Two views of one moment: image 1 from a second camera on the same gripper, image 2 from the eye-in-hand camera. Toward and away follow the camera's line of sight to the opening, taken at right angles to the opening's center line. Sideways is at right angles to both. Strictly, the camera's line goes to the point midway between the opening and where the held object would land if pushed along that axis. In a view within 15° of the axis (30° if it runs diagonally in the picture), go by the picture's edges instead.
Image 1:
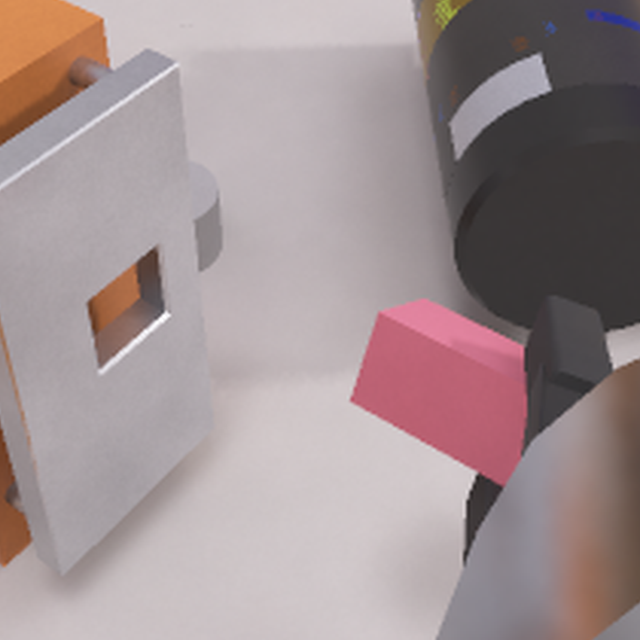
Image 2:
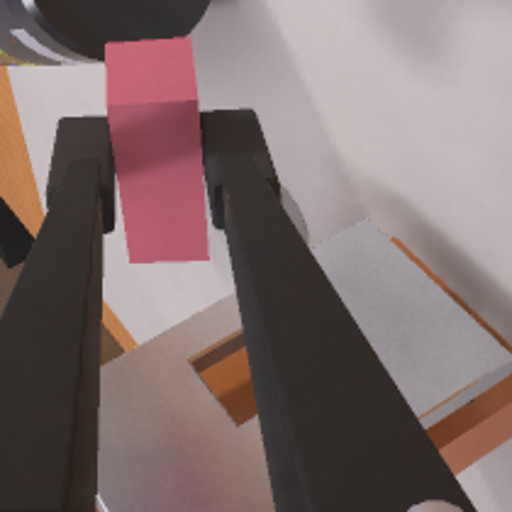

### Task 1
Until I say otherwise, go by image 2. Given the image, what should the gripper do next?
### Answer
Turn the held peg 31° anticlockwise, as seen from its back end. Shift the held peg 14.4 mm to the right and 2.1 mm nearer to the camera. Then push it straight in.
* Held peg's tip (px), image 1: (388, 348)
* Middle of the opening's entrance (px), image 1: (130, 308)
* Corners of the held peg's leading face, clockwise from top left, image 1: (378, 311), (425, 298), (397, 382), (349, 401)
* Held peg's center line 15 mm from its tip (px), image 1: (474, 393)
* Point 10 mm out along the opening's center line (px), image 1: (175, 335)
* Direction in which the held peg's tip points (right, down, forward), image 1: [-0.80, -0.36, 0.48]
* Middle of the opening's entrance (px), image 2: (245, 372)
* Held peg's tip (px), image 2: (166, 229)
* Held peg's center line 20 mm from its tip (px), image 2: (159, 159)
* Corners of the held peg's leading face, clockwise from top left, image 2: (127, 200), (202, 196), (209, 260), (129, 263)
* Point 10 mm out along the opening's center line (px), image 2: (245, 346)
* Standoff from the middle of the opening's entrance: 44.6 mm
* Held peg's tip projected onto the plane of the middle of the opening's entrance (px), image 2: (176, 360)
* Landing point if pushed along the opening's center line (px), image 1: (165, 228)
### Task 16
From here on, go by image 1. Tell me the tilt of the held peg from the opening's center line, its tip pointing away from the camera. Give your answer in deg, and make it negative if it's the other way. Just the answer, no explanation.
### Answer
+1
